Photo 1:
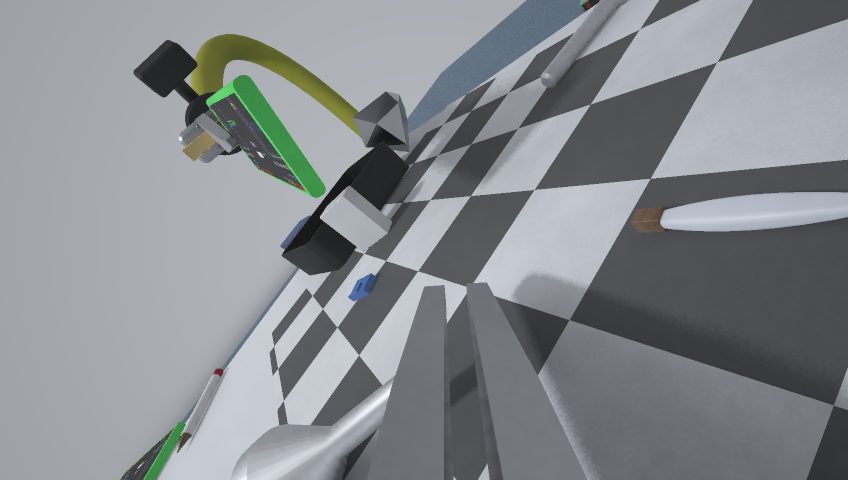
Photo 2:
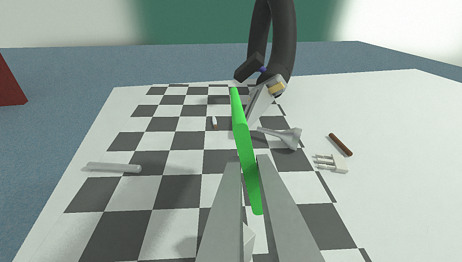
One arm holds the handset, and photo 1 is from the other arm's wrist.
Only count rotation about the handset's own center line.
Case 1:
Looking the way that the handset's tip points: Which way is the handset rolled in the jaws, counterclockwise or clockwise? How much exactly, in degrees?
Counterclockwise, 8°
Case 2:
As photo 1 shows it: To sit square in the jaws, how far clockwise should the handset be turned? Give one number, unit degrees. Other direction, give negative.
-8
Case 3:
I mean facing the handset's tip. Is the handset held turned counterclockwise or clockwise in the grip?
Clockwise
